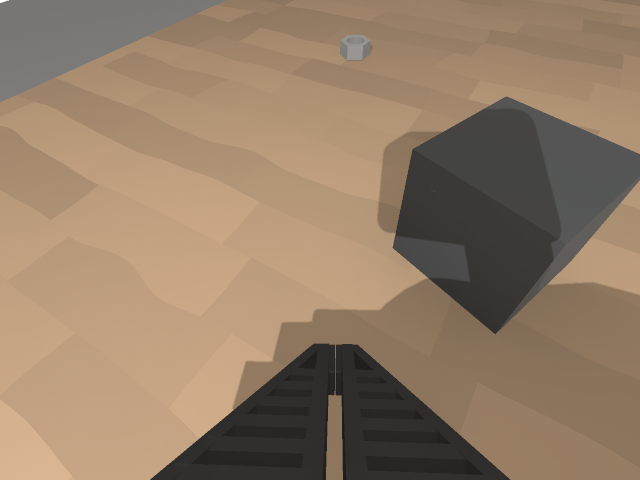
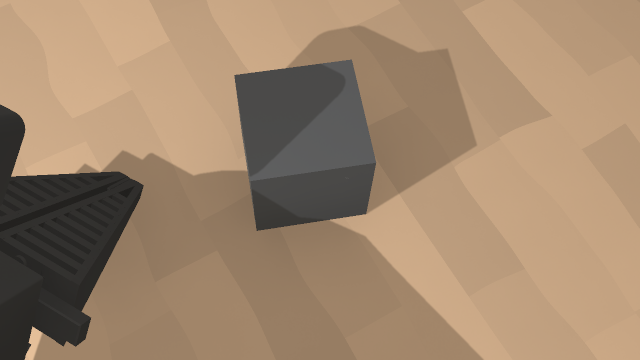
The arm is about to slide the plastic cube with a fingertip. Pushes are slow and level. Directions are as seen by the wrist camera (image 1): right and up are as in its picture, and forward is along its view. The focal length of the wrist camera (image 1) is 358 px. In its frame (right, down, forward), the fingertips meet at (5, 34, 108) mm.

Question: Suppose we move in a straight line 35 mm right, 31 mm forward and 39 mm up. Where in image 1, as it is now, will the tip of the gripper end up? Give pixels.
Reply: (422, 227)

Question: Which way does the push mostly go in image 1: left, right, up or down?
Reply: up

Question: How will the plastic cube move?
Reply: It slides, and turns clockwise by about 15° (seen from above).
